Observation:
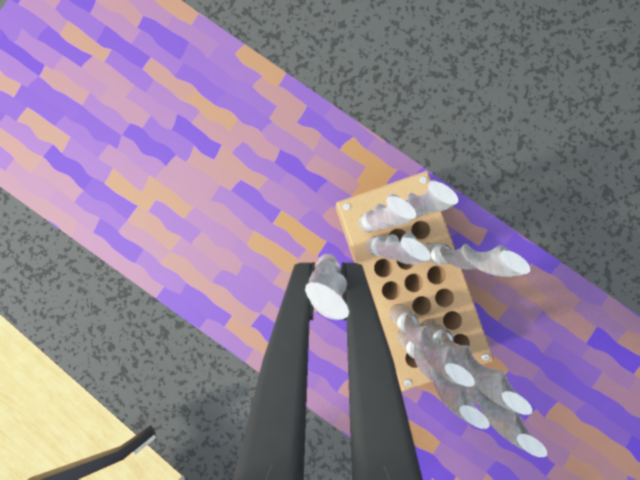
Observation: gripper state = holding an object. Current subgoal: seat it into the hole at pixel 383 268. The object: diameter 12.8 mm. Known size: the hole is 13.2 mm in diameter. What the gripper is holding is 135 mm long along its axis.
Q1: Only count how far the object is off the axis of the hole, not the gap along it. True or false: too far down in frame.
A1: False
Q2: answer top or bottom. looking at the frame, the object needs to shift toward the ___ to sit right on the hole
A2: bottom
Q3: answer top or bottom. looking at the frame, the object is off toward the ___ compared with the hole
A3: top
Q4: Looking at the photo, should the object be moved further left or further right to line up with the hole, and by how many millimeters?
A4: Further right, 38.6 mm
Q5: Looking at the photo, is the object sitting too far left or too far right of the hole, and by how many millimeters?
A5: Too far left, 38.6 mm
